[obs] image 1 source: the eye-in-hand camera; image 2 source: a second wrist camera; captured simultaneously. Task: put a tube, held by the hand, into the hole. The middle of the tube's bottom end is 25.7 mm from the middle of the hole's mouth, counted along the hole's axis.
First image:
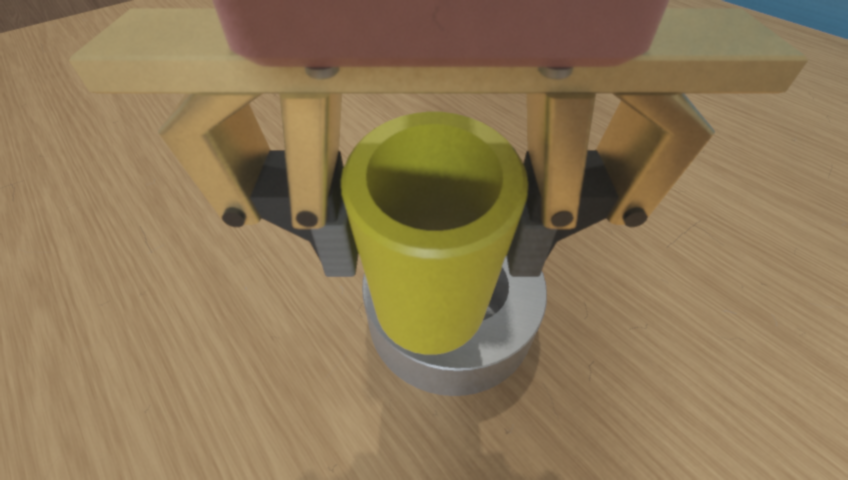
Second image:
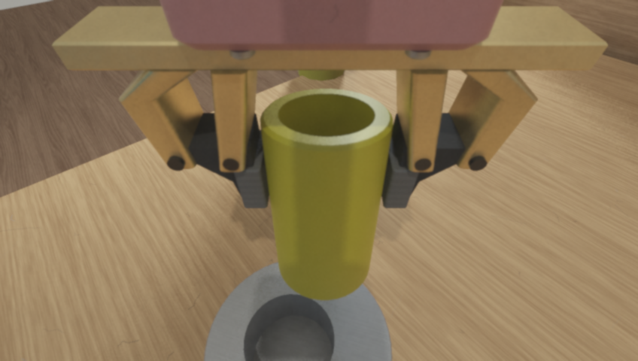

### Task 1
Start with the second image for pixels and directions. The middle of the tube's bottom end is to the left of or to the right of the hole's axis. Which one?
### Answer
right
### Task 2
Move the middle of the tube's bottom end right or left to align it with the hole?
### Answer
left
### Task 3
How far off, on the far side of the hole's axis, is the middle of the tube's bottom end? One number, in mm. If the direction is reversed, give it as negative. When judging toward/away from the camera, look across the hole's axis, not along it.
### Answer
+22
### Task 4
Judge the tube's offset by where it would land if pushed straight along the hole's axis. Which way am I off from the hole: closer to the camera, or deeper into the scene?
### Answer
Deeper into the scene.
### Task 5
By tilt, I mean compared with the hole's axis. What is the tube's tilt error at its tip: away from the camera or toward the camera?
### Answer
The tip is off by 9° toward the camera.
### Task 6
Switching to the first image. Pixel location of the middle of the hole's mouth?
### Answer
(463, 282)
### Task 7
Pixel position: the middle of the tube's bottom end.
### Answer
(430, 299)
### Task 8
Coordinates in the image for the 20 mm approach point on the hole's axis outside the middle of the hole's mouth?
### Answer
(467, 254)
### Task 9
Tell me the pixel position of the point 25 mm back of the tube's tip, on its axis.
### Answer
(431, 266)
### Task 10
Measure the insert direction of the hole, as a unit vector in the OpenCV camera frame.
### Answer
[0.00, 0.63, 0.77]
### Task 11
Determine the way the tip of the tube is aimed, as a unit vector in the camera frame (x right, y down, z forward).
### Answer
[0.00, 0.51, 0.86]
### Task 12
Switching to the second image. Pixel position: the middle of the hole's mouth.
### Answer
(289, 338)
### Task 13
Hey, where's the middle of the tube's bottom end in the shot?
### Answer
(324, 258)
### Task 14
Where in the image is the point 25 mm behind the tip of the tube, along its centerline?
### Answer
(324, 216)
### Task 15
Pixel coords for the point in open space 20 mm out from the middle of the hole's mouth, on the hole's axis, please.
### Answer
(285, 322)
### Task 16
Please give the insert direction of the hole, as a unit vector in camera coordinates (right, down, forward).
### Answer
[0.00, 0.69, 0.73]
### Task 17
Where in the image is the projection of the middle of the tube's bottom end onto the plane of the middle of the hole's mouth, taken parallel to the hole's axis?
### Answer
(323, 285)
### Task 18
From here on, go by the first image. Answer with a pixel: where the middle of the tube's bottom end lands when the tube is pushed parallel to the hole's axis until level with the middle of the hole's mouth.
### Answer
(429, 333)
